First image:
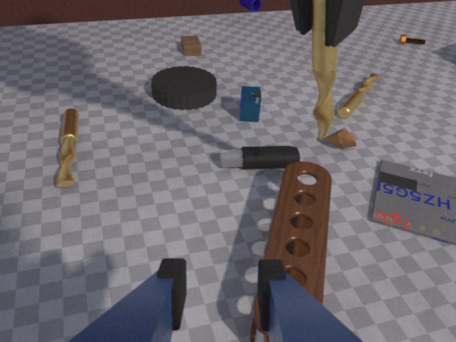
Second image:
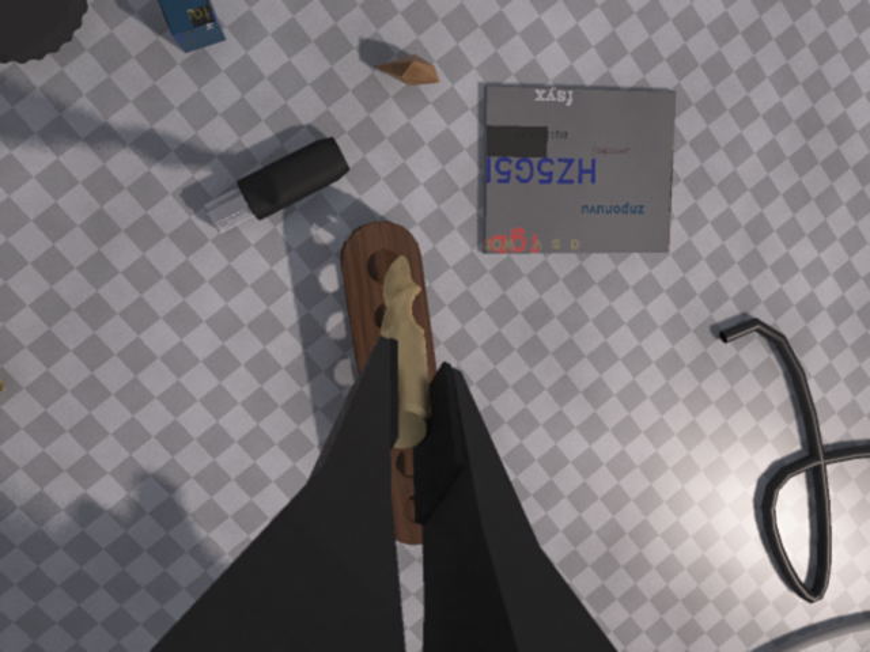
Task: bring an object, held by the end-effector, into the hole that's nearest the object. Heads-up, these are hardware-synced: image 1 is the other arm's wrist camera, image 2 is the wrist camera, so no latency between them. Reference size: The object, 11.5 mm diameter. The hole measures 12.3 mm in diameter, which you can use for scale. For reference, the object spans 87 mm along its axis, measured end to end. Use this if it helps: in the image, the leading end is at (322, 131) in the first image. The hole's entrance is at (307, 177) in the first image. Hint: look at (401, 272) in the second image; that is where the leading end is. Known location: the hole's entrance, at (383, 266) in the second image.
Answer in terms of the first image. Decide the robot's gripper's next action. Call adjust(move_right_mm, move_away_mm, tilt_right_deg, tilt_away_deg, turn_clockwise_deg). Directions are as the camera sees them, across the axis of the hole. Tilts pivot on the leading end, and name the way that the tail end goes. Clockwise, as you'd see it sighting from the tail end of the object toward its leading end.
adjust(-3.1, 0.5, 7, 18, 0)
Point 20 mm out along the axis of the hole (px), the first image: (312, 151)
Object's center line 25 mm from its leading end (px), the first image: (323, 100)
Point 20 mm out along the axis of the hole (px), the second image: (388, 269)
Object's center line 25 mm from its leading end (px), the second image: (402, 304)
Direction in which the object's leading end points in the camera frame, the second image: [-0.05, -0.45, 0.89]
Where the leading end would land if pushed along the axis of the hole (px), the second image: (391, 267)
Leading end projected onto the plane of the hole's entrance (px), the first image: (312, 179)

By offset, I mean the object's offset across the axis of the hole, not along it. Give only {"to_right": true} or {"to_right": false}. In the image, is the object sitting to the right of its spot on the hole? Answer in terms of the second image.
{"to_right": true}

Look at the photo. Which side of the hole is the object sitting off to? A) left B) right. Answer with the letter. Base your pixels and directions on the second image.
B
